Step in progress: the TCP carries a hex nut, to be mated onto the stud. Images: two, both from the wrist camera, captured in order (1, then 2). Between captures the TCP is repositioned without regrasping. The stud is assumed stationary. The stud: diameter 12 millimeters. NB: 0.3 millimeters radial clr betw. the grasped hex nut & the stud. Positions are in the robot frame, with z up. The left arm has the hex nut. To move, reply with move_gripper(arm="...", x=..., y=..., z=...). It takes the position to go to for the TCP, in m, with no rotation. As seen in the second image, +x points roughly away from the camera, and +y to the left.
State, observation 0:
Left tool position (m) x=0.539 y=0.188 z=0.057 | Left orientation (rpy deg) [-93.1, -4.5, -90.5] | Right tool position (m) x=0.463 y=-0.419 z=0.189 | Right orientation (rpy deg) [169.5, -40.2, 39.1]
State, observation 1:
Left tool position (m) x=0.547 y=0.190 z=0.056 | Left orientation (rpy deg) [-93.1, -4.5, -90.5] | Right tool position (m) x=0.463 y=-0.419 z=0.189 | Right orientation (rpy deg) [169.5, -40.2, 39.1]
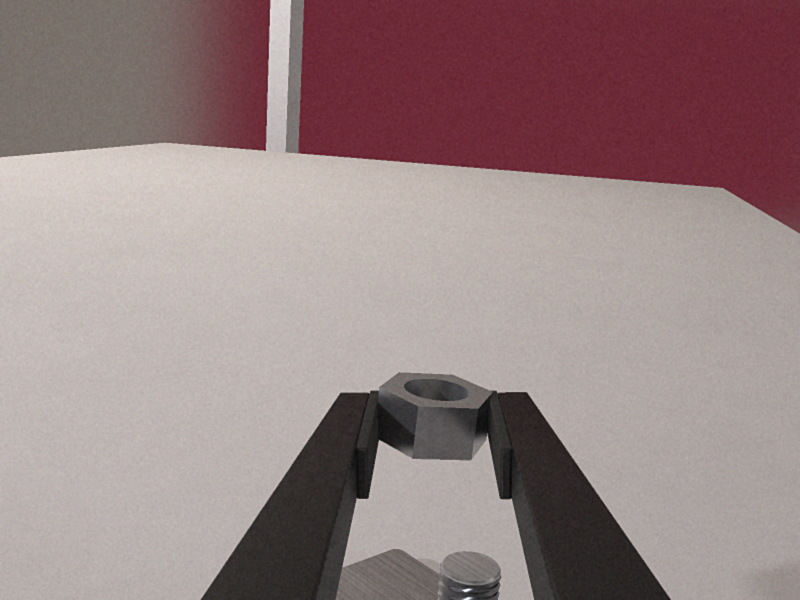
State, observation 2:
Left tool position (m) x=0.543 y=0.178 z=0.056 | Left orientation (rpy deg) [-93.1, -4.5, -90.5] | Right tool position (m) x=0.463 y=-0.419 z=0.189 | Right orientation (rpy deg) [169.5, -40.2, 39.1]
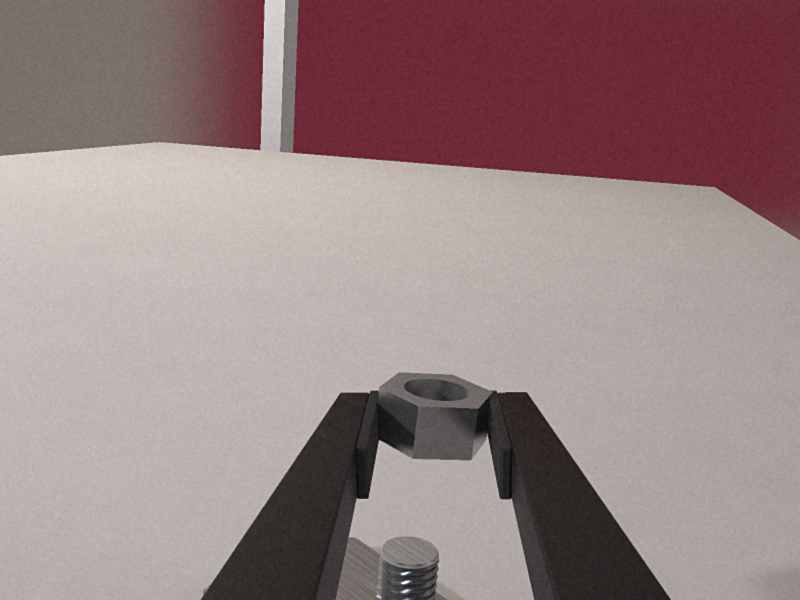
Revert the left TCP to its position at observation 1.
move_gripper(arm="left", x=0.547, y=0.190, z=0.056)
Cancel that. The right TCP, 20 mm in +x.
move_gripper(arm="right", x=0.483, y=-0.419, z=0.189)
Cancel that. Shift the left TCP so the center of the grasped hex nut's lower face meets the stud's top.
move_gripper(arm="left", x=0.541, y=0.180, z=0.033)
